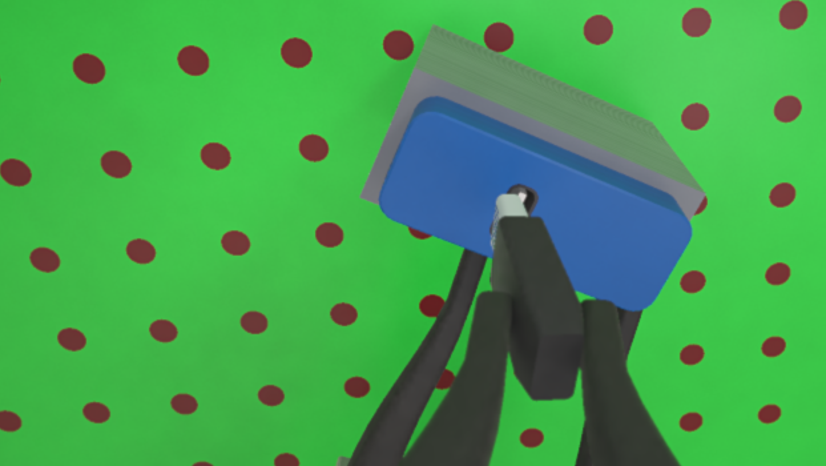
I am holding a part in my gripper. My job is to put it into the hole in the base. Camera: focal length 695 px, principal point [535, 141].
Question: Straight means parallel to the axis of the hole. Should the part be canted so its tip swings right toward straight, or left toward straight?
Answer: Right
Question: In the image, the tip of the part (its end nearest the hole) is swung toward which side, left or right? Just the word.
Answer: left
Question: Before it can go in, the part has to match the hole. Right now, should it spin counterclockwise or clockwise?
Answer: clockwise
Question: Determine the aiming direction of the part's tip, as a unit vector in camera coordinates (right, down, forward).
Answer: [-0.21, -0.39, 0.90]
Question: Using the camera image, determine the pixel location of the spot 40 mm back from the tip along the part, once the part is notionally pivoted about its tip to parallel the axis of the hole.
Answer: [513, 345]
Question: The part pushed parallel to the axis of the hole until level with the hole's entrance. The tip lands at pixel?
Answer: [504, 198]
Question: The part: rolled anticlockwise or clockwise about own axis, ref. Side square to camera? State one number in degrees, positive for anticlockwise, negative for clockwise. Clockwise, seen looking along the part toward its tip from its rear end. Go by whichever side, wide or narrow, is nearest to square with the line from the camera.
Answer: -24
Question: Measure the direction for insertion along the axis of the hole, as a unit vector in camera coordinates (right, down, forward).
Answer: [-0.07, -0.33, 0.94]
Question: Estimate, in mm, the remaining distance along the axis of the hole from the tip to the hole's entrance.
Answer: 10.9 mm
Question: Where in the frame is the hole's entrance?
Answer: [513, 214]
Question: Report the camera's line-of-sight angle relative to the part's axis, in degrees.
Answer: 31 degrees
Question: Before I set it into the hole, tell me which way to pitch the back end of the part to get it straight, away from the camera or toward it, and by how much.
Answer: Toward the camera by 5°
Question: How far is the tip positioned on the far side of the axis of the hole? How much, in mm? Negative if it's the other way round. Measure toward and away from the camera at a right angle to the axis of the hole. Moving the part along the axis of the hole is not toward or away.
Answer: -3.9
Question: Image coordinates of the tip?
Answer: [505, 221]
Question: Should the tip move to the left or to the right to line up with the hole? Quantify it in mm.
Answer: Right, 1.8 mm
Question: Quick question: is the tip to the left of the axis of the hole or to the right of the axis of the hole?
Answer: Left
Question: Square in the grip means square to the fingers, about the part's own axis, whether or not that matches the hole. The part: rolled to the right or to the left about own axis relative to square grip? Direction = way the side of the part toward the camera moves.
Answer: Right
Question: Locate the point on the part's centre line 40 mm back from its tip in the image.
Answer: [554, 359]
